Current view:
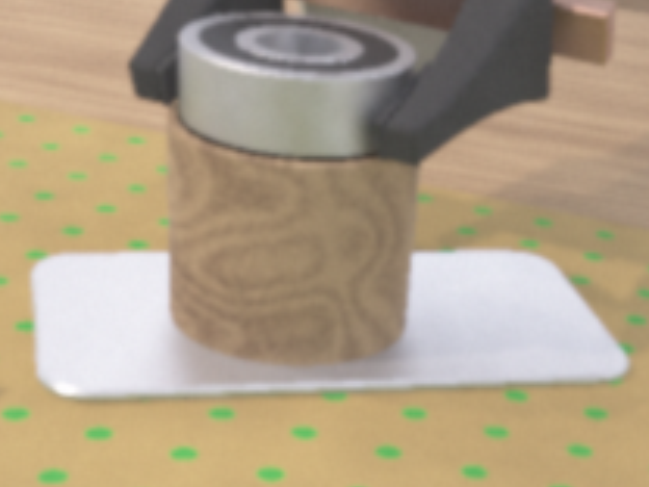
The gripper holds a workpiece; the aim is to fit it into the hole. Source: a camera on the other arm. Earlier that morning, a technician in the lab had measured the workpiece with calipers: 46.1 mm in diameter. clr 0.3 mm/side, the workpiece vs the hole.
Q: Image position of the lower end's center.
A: (296, 117)
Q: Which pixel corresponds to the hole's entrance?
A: (296, 121)
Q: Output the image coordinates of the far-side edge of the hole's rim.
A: (298, 88)
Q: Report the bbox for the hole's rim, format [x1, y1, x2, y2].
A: [178, 87, 411, 161]
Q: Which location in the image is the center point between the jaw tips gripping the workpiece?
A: (268, 114)
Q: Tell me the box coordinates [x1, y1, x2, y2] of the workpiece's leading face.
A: [180, 83, 410, 156]
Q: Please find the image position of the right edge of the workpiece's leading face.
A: (410, 127)
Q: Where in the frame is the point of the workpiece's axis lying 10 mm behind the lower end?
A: (298, 67)
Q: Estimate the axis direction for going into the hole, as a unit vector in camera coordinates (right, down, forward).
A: [-0.11, 0.83, 0.55]
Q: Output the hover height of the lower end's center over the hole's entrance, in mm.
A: 0.8 mm
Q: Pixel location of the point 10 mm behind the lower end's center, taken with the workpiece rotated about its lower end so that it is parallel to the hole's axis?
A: (298, 67)
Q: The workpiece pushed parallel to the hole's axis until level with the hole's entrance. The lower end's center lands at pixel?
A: (296, 121)
